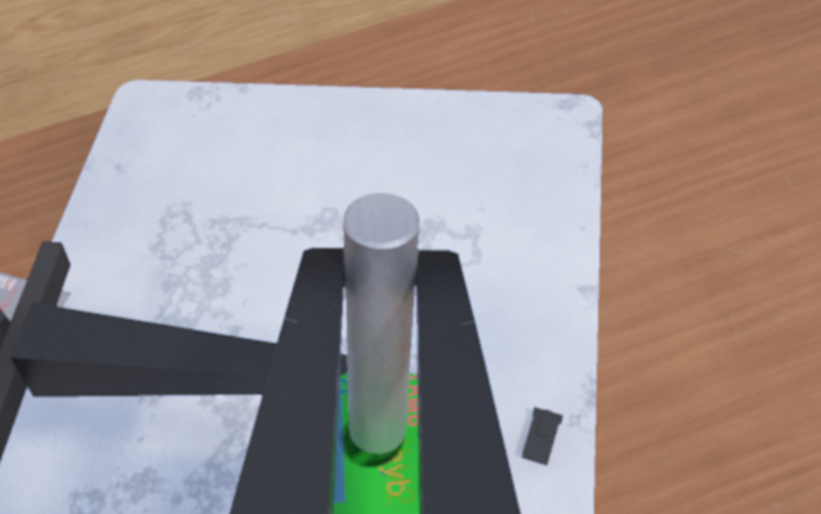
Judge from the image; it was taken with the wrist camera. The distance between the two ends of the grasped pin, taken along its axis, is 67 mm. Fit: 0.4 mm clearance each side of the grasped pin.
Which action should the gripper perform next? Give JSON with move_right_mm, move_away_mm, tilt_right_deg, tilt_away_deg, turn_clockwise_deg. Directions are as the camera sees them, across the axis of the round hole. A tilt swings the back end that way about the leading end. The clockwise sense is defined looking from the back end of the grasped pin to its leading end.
{"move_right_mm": -1.6, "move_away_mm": -0.1, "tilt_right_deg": -7, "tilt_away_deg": 1, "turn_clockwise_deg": 0}

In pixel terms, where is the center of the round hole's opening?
[372, 438]

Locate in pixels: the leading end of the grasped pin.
[377, 429]

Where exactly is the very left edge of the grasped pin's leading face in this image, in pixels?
[352, 434]

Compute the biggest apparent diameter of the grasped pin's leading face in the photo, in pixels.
51

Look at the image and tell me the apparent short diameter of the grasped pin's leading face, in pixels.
44

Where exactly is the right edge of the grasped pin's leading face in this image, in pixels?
[402, 424]

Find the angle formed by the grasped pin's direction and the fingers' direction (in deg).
90

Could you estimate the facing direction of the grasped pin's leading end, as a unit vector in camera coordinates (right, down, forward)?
[-0.02, 0.65, 0.76]

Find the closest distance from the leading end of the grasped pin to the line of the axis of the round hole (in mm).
1.6
